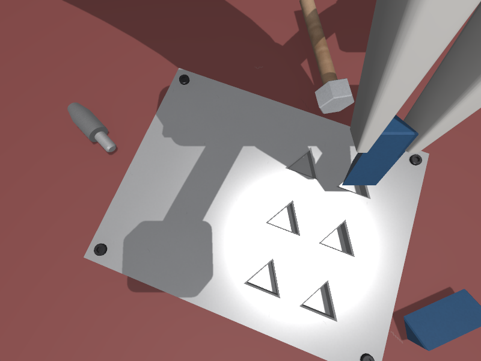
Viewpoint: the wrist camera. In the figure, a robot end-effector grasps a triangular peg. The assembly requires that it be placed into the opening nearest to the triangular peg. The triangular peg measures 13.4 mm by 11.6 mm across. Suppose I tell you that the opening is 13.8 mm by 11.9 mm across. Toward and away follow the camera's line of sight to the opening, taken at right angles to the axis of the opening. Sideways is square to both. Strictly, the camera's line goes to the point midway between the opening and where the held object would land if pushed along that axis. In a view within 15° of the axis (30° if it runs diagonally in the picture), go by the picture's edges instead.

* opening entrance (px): [355, 183]
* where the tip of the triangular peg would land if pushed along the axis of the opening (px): [345, 184]
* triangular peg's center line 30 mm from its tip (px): [392, 126]
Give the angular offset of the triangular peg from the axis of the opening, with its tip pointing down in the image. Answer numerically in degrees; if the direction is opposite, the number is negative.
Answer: 15
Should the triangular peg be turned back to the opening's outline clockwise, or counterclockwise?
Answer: clockwise
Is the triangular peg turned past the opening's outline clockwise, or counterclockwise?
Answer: counterclockwise
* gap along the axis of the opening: 12 mm
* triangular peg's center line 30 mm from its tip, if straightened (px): [399, 152]
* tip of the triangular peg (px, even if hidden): [356, 177]
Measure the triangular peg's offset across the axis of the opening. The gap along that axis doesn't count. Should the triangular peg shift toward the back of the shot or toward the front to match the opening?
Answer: Toward the back
